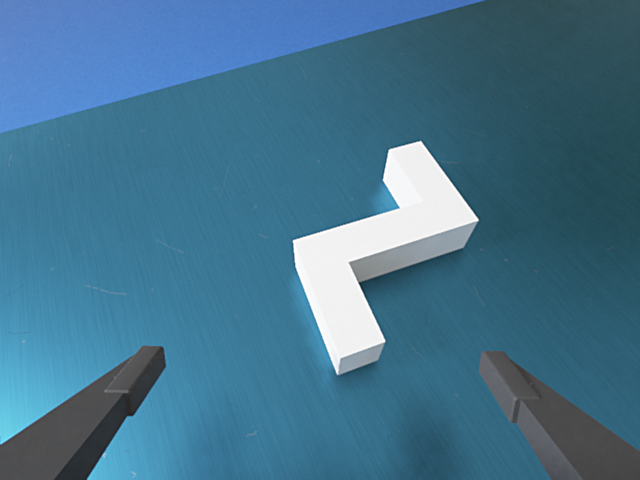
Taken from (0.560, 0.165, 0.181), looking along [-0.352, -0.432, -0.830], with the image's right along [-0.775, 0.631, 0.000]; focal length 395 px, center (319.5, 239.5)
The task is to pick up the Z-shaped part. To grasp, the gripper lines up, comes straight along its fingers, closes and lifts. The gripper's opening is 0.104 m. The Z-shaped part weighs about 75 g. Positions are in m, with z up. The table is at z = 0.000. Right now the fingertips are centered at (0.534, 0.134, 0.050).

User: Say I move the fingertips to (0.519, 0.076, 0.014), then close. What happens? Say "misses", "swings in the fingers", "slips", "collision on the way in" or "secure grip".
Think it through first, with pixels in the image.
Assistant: Open fingertips: (162, 268) and (376, 271)
Their height above the table: 0.014 m
Way in: clear.
The fingers overlap it by 0.020 m from their tips.
Width at the pads: 0.019 m
Once gripped, the pads press on it head-on.
Weight: about 75 g
Center of mass: (384, 244)
The pads can hold that.
Answer: secure grip
